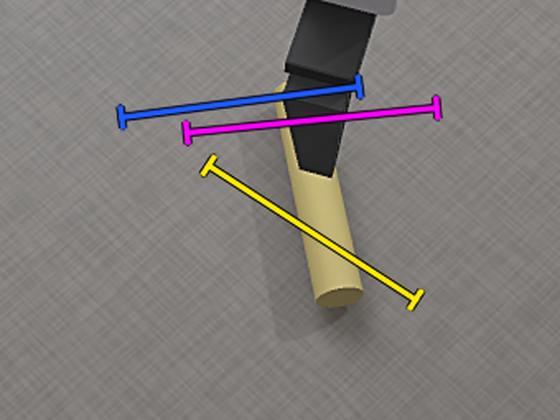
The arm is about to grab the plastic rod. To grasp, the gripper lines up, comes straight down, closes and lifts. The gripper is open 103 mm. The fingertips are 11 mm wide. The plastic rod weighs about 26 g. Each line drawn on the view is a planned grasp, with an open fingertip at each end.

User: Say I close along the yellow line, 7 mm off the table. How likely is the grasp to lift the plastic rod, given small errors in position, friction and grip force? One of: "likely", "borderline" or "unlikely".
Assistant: likely
